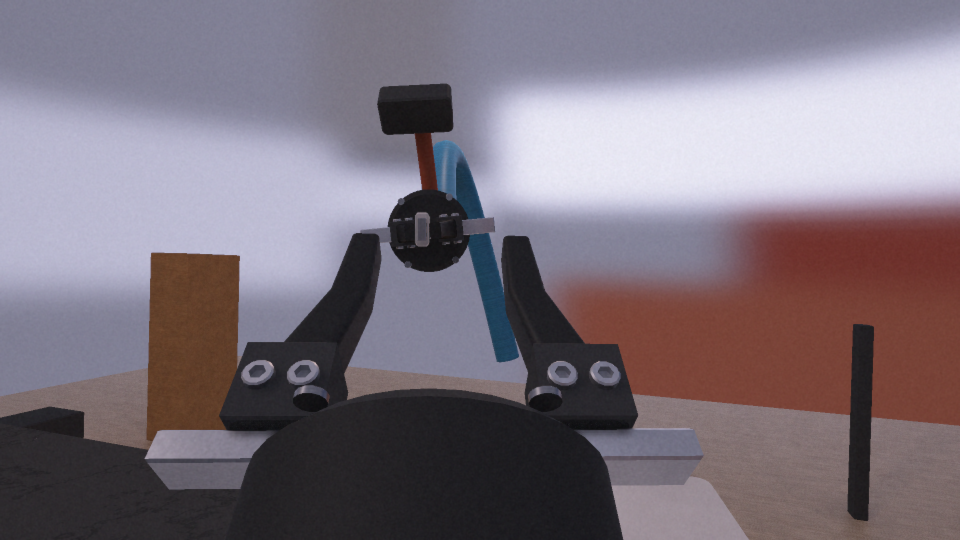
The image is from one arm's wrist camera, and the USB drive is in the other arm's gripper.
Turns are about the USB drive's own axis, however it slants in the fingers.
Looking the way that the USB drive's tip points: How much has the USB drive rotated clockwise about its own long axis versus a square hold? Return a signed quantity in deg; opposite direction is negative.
-6
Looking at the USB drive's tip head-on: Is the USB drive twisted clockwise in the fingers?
yes
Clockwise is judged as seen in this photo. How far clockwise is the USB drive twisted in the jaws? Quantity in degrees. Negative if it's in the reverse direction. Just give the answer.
+6
